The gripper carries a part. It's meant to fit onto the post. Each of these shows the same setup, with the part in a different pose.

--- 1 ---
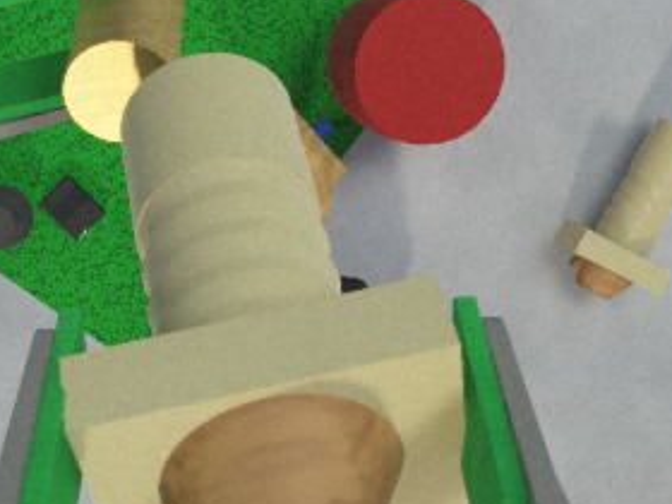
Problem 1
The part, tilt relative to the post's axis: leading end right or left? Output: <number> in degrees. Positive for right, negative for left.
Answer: -8.8

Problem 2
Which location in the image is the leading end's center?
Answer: [206, 125]

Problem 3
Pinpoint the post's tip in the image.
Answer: [121, 93]

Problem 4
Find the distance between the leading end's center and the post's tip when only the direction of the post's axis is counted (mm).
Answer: 6.9 mm

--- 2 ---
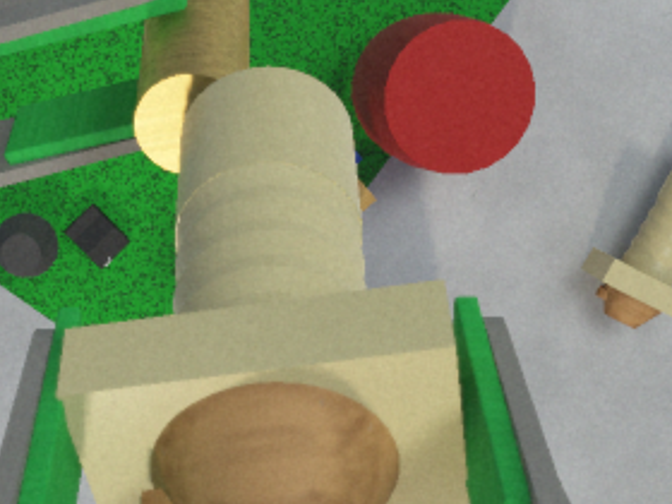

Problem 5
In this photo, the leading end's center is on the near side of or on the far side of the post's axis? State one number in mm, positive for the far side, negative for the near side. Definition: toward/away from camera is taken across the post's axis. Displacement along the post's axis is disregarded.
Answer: 1.1

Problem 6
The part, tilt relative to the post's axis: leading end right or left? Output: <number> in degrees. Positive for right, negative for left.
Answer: 0.0

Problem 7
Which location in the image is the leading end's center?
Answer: [266, 140]

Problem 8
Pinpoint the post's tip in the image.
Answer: [192, 125]

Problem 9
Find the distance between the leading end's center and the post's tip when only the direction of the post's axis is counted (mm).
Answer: 1.6 mm
